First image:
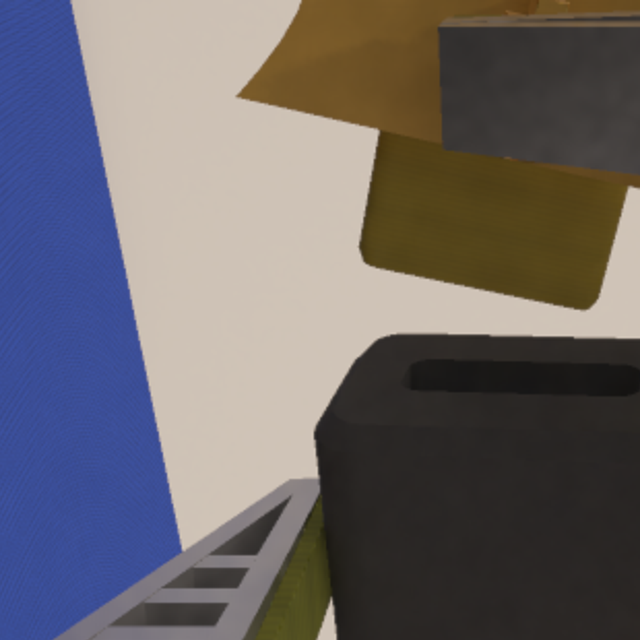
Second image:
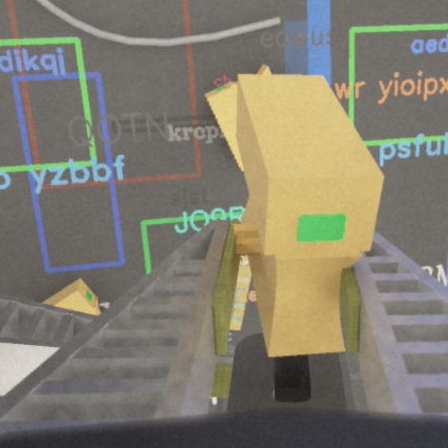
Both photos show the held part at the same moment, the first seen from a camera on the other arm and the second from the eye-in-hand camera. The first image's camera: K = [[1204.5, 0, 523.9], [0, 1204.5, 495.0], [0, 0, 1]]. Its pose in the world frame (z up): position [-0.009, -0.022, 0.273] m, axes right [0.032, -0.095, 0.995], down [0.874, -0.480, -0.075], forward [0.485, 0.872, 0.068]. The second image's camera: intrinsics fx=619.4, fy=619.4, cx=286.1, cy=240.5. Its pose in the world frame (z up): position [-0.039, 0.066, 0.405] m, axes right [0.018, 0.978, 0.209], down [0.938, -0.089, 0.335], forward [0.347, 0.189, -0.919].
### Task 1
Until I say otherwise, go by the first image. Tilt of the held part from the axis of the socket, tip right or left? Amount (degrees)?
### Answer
left, 14.2°

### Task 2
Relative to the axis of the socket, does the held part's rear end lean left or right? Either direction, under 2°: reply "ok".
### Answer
right

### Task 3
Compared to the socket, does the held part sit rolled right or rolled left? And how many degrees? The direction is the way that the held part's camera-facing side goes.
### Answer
right, 9.9°

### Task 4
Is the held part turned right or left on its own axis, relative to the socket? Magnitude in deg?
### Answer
right, 9.9°

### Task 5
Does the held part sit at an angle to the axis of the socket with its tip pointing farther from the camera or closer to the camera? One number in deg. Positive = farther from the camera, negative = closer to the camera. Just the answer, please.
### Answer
-3.2

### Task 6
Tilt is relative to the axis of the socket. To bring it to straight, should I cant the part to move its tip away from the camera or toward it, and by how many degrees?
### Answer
Tip away from the camera, 3.2°

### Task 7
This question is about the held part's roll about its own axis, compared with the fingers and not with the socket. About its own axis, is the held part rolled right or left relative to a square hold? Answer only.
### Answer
right

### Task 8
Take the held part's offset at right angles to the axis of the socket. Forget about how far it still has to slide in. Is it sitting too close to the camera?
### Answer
Yes

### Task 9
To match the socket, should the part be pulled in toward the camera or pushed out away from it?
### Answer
Pushed out

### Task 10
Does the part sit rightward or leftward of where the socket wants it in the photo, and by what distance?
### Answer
Leftward, 4.2 mm

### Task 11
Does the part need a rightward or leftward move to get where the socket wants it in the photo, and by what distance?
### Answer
Rightward, 4.2 mm
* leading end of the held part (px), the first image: [477, 279]
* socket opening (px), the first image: [522, 377]
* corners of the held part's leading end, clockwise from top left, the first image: [365, 245], [583, 292], [592, 313], [361, 265]
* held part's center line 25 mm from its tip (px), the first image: [537, 10]
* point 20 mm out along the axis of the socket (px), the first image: [518, 183]
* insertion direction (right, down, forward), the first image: [0.02, 0.88, 0.48]
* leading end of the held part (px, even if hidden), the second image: [281, 320]
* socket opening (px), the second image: [291, 370]
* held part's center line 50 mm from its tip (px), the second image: [300, 122]
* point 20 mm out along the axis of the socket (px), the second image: [290, 293]
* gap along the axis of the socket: 11.2 mm
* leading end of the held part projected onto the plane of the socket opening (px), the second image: [282, 361]
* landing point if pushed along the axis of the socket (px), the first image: [481, 384]
